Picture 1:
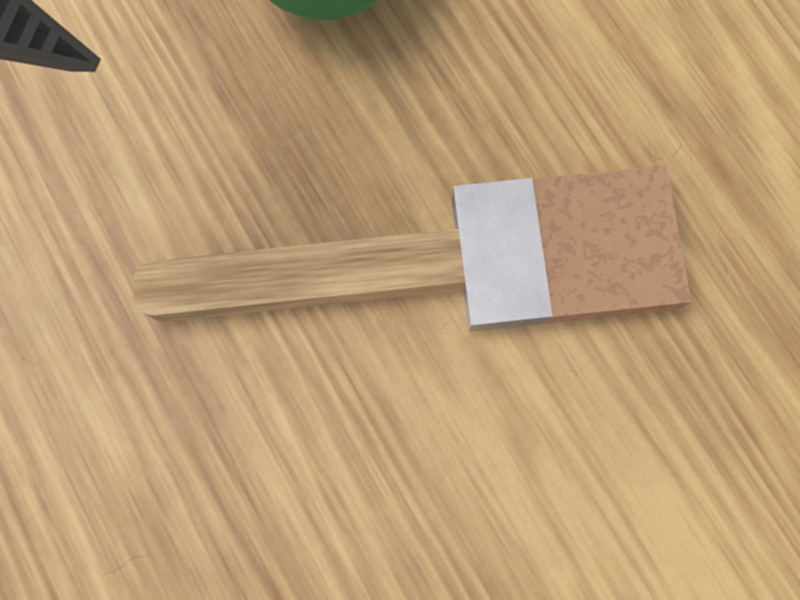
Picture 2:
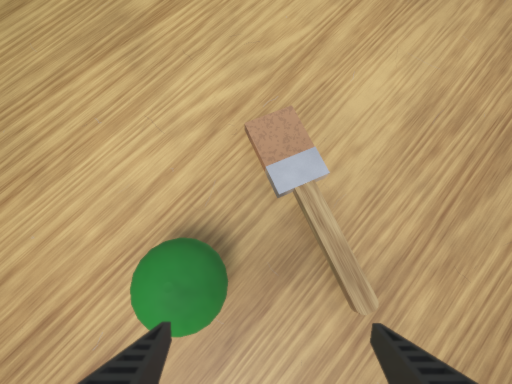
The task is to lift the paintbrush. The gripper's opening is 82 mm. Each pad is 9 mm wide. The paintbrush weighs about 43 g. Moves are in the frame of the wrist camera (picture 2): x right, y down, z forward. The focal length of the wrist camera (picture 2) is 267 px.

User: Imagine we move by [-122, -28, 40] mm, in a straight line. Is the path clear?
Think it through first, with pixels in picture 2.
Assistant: Path of the gripper's tip: [272, 331] to [51, 243]
Height above the table: 98 mm to 64 mm
Nothing is in the way.
Answer: Yes.
